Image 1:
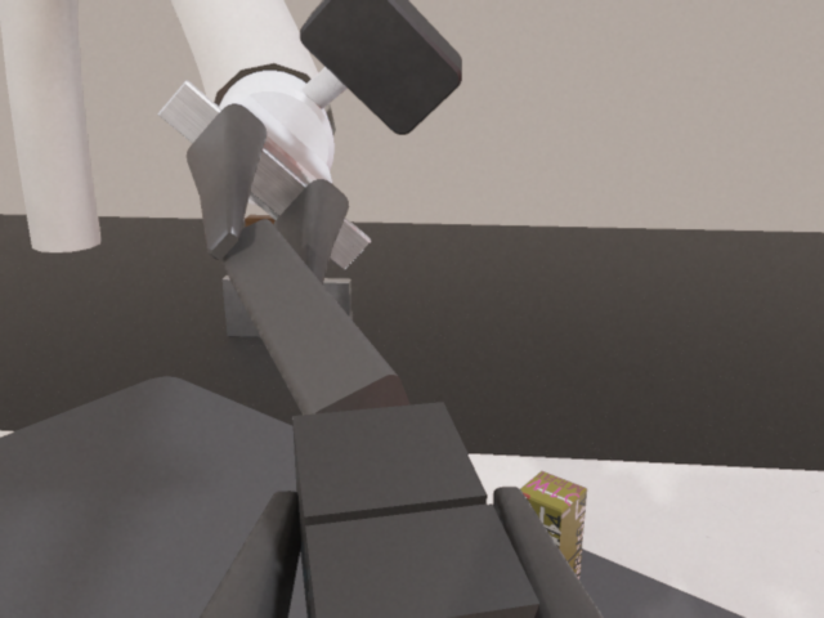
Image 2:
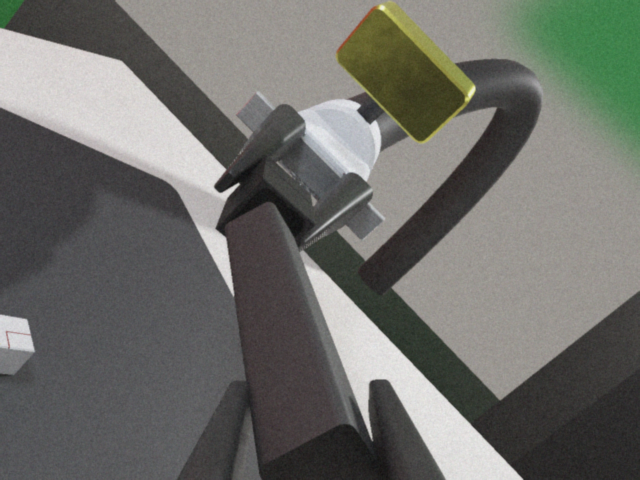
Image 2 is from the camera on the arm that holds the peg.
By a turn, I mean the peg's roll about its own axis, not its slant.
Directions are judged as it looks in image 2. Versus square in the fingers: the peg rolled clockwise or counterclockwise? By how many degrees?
26° counterclockwise
